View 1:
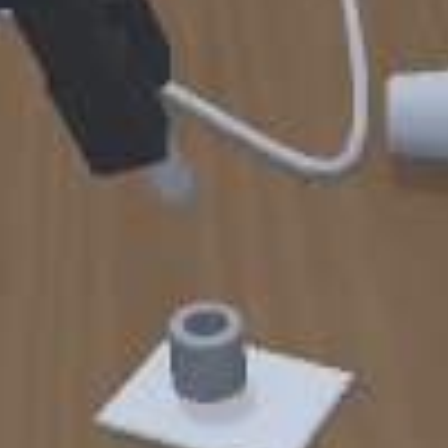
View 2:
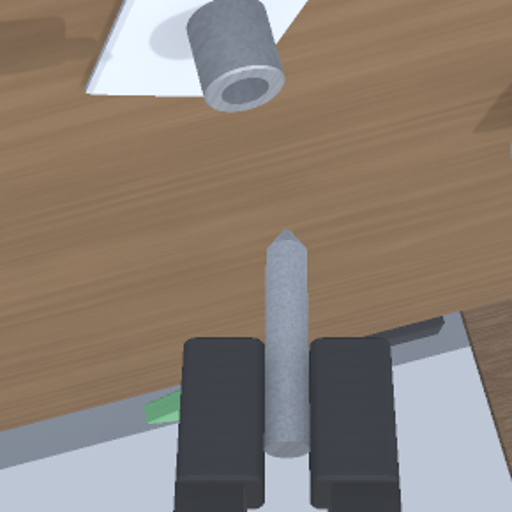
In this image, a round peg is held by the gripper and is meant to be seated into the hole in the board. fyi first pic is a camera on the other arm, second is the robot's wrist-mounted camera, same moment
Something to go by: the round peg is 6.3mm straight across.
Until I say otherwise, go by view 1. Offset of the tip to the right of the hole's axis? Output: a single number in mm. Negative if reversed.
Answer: -2.7
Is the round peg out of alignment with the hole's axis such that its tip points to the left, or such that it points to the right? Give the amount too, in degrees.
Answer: right, 17°
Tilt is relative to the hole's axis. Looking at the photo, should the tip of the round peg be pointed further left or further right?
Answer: It should be pointed further left.
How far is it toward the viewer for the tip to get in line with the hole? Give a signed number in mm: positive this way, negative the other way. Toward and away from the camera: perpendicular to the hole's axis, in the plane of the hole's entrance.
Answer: 0.4
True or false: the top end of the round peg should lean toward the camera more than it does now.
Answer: False
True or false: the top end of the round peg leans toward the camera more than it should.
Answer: True
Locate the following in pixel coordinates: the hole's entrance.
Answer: [205, 323]
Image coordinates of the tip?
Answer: [183, 199]
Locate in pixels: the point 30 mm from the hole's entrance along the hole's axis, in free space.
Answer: [197, 181]
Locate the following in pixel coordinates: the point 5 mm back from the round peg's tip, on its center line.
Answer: [173, 180]
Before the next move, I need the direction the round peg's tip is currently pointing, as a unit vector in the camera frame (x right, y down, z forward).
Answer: [0.30, 0.71, 0.64]
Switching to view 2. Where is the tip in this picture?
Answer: [286, 232]
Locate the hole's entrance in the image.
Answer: [245, 91]
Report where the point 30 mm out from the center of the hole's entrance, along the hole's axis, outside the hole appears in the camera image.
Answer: [291, 260]
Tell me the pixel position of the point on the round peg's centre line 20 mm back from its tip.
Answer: [286, 345]
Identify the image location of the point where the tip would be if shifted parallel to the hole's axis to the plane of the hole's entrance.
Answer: [246, 82]
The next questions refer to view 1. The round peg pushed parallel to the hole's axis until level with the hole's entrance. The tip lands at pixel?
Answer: [190, 322]
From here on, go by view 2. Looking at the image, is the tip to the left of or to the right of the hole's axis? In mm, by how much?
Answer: right, 0.5 mm
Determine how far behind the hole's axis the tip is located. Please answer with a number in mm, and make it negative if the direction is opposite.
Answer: -2.6
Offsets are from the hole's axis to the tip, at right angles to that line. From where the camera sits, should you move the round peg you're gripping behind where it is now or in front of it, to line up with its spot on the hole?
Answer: Behind
